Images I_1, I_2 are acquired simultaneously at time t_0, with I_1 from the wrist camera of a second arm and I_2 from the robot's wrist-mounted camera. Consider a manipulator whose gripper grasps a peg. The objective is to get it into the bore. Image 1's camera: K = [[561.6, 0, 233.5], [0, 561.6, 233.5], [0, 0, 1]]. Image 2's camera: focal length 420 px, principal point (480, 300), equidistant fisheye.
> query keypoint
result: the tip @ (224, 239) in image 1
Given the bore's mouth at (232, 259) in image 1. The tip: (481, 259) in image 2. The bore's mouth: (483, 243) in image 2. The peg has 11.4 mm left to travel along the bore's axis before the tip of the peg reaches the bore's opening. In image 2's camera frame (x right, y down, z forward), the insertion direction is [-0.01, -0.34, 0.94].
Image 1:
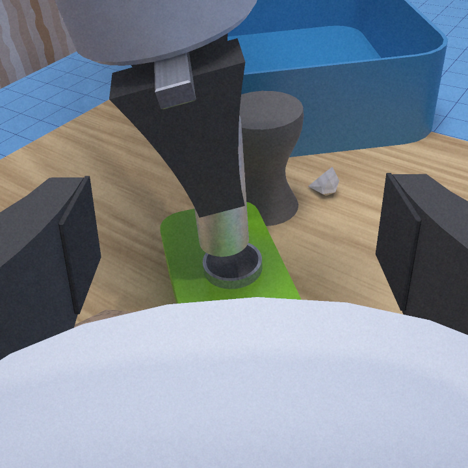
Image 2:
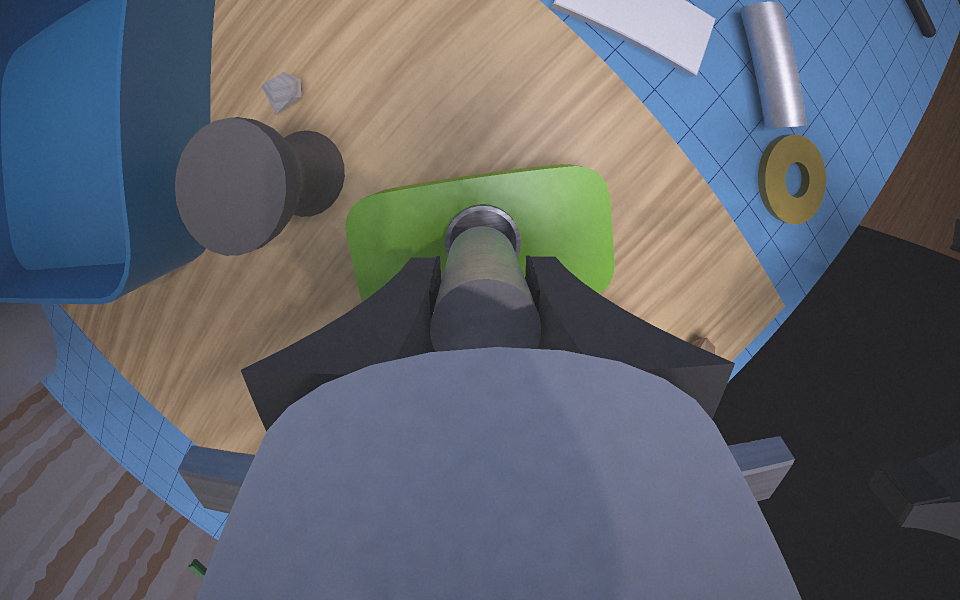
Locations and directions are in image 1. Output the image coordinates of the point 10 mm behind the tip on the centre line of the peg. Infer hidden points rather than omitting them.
(222, 221)
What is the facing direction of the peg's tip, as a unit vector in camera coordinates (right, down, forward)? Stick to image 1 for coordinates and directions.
[0.07, 0.76, 0.64]
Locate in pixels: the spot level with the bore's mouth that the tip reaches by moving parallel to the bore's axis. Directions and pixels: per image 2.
(481, 251)
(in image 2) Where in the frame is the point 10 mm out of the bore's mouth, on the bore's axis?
(483, 250)
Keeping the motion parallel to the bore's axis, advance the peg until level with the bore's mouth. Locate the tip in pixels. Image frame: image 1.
(226, 259)
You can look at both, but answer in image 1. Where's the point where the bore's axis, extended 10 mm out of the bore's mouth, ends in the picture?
(230, 242)
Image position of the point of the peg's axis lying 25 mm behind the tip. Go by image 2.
(483, 283)
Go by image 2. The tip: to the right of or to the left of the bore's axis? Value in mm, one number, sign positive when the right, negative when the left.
-0.6
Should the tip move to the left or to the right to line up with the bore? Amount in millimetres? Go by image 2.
Right, 0.6 mm
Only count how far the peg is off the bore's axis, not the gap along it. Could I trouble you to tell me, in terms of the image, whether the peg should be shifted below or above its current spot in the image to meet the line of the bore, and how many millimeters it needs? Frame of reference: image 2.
Above, 2.6 mm
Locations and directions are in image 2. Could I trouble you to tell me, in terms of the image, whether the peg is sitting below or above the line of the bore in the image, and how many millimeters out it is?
Below, 2.6 mm
